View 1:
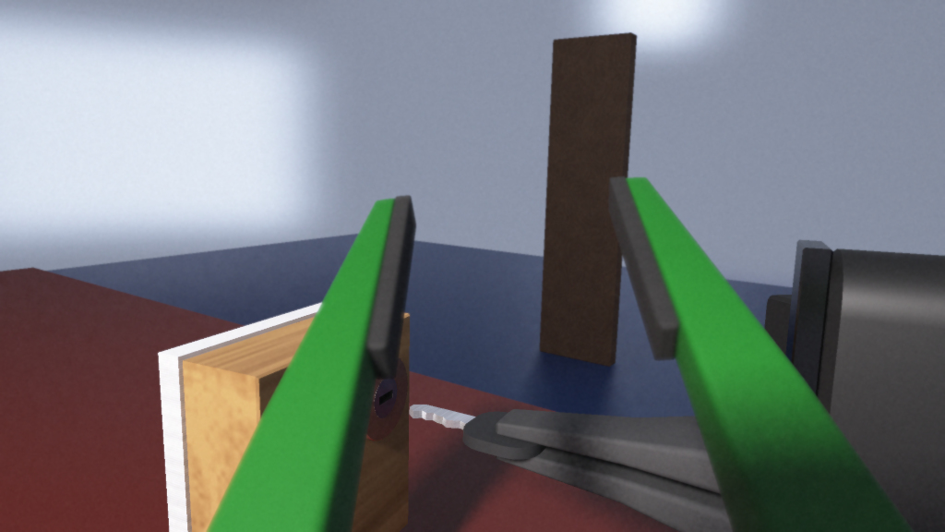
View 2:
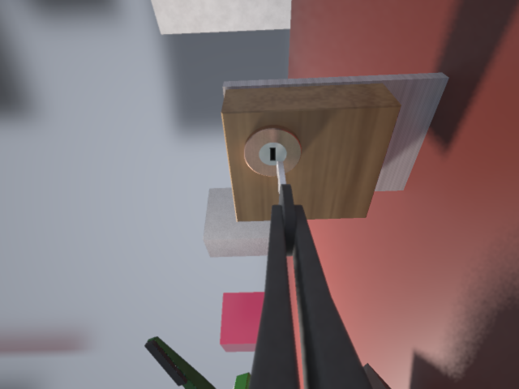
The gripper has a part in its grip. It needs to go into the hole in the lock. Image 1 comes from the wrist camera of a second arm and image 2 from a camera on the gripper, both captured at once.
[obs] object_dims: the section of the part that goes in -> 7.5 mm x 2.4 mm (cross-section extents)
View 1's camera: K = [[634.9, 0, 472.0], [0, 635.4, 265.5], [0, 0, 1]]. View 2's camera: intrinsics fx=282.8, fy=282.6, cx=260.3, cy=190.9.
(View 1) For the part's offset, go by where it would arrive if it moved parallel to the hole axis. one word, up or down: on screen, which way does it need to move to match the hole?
up
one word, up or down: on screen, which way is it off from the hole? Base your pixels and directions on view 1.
down
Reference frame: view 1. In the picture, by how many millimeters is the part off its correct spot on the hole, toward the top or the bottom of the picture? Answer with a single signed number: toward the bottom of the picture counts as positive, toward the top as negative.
+2.0 mm
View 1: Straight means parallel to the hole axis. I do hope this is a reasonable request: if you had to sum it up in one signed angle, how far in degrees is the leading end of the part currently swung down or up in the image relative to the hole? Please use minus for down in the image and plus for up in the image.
+2°
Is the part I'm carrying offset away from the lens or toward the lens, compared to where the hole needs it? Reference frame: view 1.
It's offset away from the lens.
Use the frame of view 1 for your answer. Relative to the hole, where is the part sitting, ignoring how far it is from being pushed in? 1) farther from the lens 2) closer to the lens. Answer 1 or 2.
1
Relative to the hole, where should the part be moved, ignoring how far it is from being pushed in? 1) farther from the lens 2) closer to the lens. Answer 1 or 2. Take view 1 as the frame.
2
